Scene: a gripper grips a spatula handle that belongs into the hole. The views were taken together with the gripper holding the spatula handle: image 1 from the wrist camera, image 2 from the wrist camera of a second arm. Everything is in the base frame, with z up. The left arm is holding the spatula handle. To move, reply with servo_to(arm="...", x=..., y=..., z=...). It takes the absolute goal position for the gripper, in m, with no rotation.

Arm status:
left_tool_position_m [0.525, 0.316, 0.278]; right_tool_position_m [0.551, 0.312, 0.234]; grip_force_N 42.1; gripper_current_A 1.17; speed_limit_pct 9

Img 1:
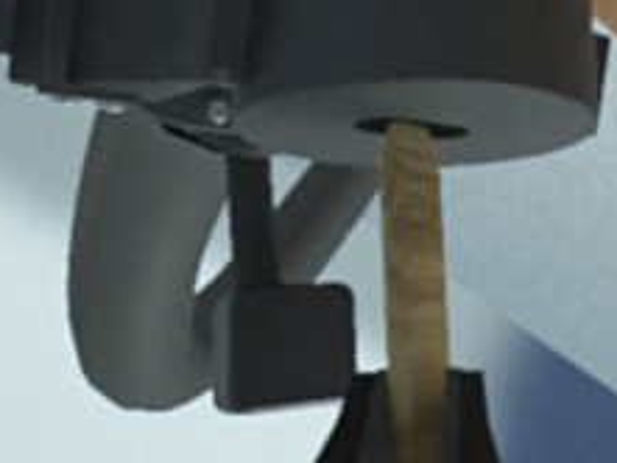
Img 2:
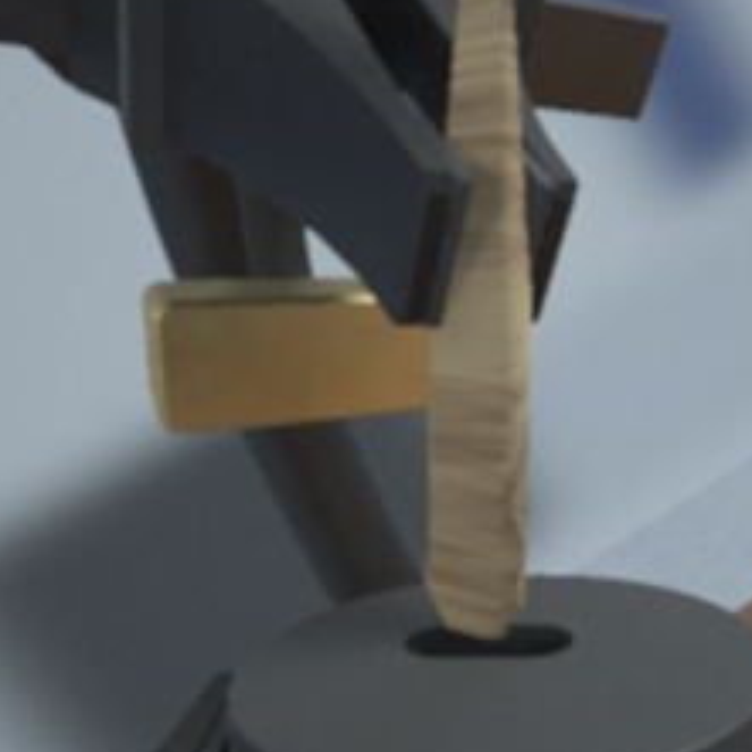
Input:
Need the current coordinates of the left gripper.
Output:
[0.525, 0.316, 0.278]
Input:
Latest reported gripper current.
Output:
1.17 A
